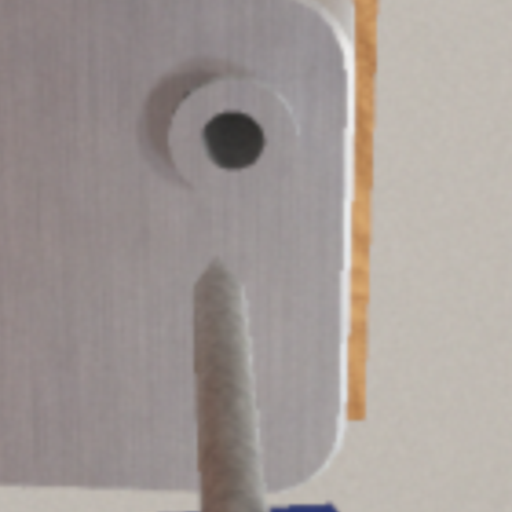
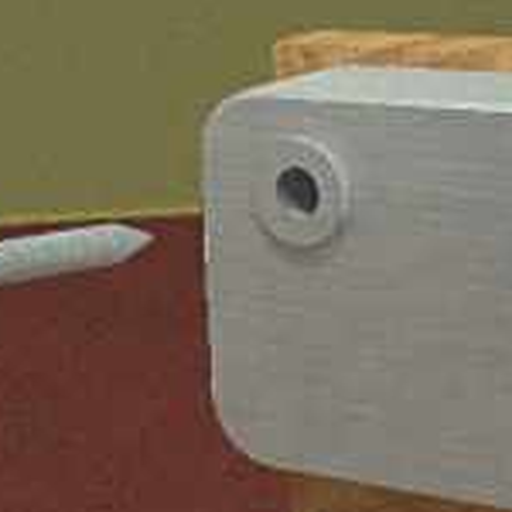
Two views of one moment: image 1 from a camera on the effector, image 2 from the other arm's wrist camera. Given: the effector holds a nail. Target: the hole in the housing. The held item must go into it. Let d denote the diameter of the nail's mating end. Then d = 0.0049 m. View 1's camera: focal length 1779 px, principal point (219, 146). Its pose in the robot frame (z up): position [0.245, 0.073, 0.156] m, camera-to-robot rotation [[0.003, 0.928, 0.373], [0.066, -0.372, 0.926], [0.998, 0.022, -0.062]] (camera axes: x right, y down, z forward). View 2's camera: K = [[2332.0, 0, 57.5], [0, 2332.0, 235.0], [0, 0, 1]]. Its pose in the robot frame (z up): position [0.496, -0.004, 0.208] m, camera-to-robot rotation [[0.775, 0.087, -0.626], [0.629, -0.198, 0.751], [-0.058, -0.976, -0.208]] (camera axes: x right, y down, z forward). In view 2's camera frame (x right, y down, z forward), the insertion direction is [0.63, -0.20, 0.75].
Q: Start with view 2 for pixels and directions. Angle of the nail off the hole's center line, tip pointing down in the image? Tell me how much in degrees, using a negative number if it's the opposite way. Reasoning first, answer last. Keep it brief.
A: Tip at (150, 237)
20 mm back along its center line: (50, 254)
If it were straight, that would be at (51, 270)
The difference has a component of 15.2 px up in the image
At about 8.26 px/mm, that's 15.2 / 8.26 = 1.8 mm
Its tail end leans asin(1.8 / 20) = 5° that way, so its tip points down in the image
=> +5

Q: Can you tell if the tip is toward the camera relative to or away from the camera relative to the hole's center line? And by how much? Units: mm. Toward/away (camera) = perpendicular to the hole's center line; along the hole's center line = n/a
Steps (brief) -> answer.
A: View 2: tip at (150, 237), hole at (297, 192)
View 1: tip at (216, 260), hole at (232, 140)
Let g be the gap along the axis, d the offset away from view 2's camera, and s the offset downward in view 2
s ≈ -0.5 mm
In view 2 it looks 19.4 mm out along the axis: 0.58 g + 0.82 d = 19.4
In view 1 it looks 11.6 mm out along the axis: 0.37 g - 0.82 d + 0.44 s = 11.6
Solving: g = 32.9 mm, d = 0.4 mm
=> away, 0.4 mm

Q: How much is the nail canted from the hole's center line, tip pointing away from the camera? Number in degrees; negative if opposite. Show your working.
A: If it were straight, the nail would be seen about 39° from end-on
It's seen about 38° from end-on
Its tail end leans 39 - 38 = 1° toward the camera, so its tip points away from the camera
=> +1
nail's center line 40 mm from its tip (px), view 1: (231, 489)
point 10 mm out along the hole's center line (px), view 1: (227, 174)
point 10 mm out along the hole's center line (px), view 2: (256, 206)
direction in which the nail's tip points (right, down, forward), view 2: [0.63, -0.10, 0.77]
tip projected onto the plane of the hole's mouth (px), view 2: (293, 190)
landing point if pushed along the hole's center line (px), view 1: (235, 135)

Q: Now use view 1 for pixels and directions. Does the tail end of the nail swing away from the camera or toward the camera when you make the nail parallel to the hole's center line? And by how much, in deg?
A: away, 1°
